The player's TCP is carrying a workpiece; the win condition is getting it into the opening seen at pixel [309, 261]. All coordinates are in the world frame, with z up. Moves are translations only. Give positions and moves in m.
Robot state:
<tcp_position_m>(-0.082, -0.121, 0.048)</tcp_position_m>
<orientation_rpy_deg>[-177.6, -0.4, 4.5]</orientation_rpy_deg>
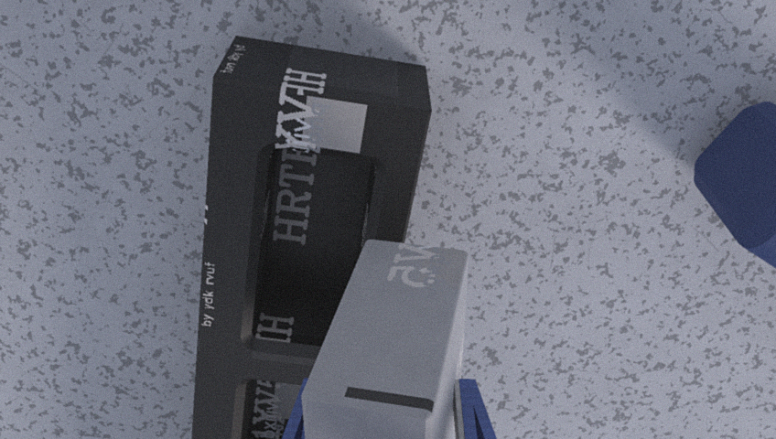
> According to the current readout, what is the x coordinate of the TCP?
-0.082 m
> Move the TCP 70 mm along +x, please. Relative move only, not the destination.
(0.070, 0.000, 0.000)
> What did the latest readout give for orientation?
[-177.6, -0.4, 4.5]
